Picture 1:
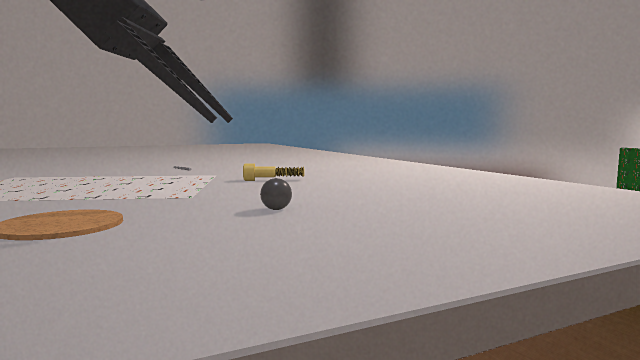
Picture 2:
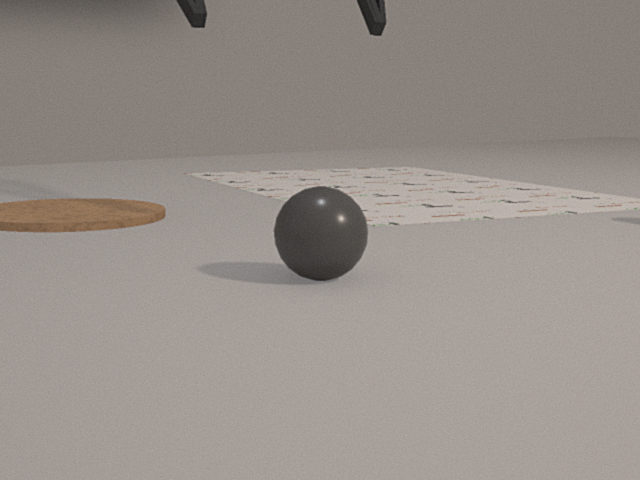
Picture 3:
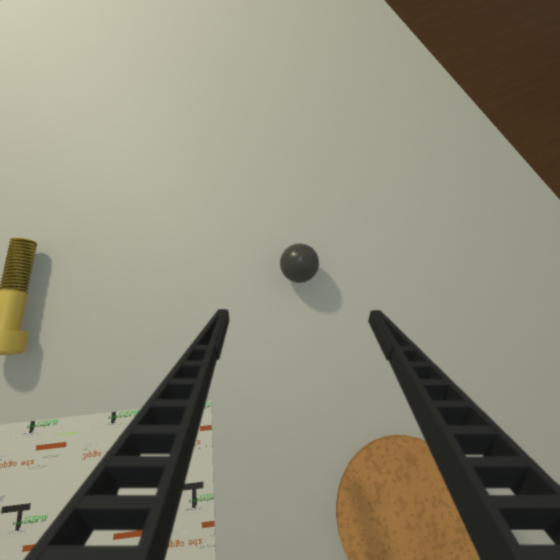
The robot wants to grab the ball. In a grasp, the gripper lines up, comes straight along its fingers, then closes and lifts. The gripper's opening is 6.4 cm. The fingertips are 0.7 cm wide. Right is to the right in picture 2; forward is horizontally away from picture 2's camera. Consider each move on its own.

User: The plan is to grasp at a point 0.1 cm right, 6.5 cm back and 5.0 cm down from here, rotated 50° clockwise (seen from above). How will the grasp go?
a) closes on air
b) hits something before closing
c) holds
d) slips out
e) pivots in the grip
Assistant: a

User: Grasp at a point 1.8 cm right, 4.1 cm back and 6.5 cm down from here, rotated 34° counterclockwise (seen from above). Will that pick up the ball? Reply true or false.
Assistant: true
